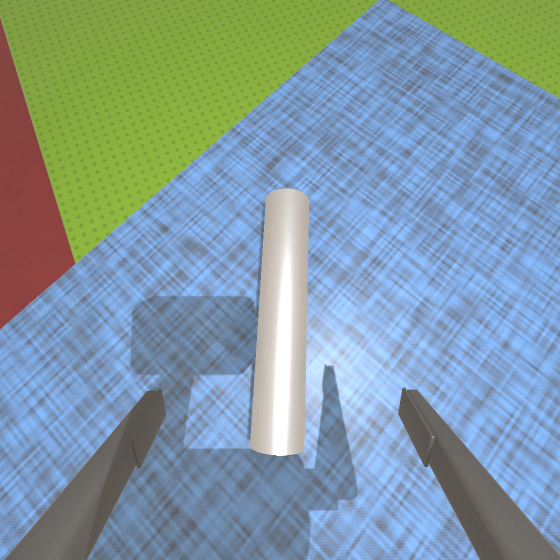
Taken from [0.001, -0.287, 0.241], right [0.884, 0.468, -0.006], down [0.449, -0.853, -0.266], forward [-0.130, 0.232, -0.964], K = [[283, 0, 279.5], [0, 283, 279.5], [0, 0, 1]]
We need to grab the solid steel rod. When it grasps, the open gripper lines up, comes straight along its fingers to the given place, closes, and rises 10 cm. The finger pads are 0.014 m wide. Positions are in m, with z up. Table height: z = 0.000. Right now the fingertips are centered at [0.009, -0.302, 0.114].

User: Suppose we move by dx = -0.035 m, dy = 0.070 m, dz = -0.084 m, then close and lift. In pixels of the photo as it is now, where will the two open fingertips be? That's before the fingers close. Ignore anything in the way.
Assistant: [220, 276] and [346, 276]

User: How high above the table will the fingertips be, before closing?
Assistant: 0.030 m

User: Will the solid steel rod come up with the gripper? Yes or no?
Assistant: No
